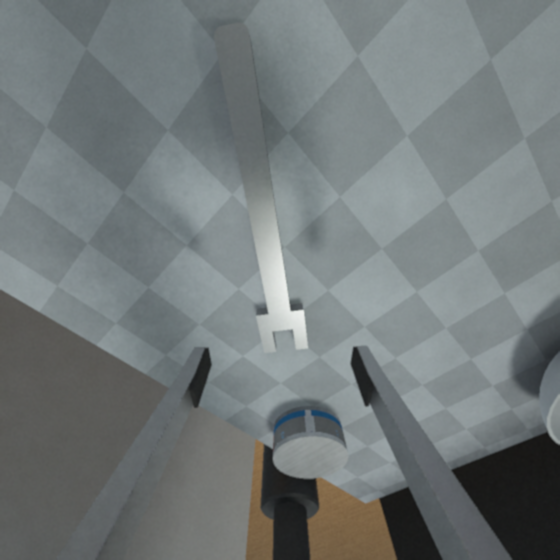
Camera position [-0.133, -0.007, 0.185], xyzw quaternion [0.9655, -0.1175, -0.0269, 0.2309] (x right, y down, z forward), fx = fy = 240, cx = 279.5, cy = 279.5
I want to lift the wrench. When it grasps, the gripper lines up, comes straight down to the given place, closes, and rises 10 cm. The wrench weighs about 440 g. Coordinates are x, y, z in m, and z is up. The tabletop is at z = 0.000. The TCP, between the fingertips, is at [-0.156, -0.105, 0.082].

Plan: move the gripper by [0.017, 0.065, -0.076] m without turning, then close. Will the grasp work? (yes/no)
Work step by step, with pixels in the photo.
Open fingertips: [226, 211] and [337, 210]
Their height above the table: 0.006 m
Way in: clear.
The fingers overlap it by 0.005 m from their tips.
Width at the pads: 0.018 m
Once gripped, the pads press on it head-on.
Weight: about 440 g
Center of mass: [268, 245], 0.027 m horizontally from the middle of where it's gripped
The pads can hold that.
Answer: yes

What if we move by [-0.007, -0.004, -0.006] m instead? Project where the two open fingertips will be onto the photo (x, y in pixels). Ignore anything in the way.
[204, 354] and [337, 353]

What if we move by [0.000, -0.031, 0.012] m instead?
[224, 408] and [362, 407]
